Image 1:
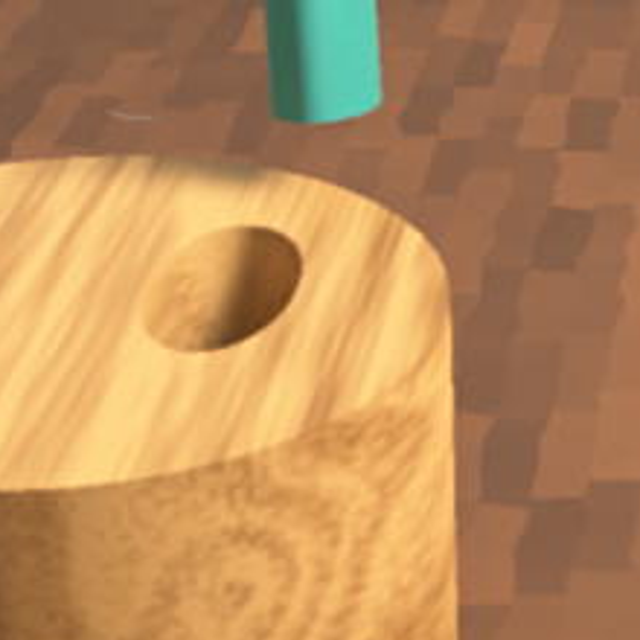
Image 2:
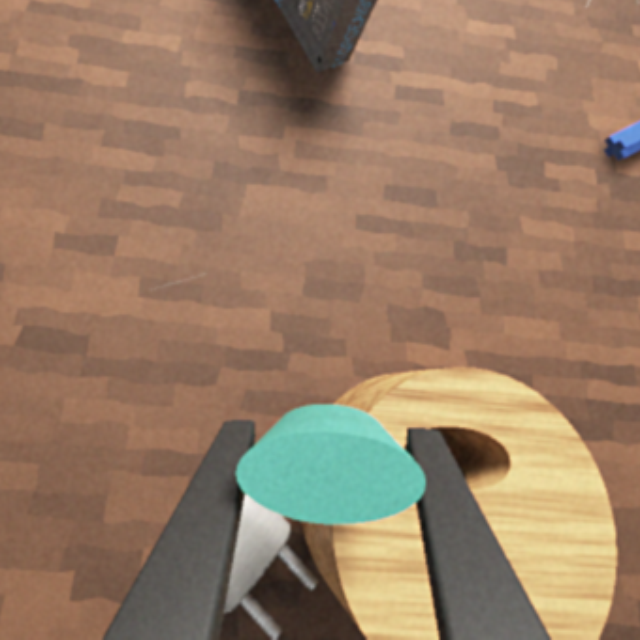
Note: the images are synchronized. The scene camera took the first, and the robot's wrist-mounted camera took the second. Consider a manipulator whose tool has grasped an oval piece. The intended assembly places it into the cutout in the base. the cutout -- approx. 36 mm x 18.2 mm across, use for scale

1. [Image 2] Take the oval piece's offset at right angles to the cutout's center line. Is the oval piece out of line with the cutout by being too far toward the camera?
Yes

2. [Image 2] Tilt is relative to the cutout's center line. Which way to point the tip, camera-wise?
Toward the camera.

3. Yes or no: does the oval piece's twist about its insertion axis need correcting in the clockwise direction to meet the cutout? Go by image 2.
Yes

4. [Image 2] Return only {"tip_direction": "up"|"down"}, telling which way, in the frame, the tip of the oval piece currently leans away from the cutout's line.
{"tip_direction": "up"}

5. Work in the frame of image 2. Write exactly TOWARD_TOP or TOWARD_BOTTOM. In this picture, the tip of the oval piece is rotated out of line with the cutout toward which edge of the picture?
TOWARD_TOP
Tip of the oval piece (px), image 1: (326, 106)
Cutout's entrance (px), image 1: (222, 286)
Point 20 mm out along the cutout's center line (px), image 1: (210, 125)
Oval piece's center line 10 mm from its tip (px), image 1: (321, 27)
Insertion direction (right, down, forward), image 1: [0.03, 0.83, 0.56]
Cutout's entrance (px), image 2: (457, 457)
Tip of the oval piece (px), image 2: (329, 429)
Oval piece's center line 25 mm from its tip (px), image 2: (329, 439)
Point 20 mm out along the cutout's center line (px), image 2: (488, 465)
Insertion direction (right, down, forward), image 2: [-0.15, 0.34, 0.93]
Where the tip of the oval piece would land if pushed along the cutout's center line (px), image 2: (325, 428)
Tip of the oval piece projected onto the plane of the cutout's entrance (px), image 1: (329, 150)

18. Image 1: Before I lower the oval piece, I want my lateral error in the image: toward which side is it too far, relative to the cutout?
The right.

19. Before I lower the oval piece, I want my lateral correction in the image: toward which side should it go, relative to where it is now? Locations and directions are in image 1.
The left.
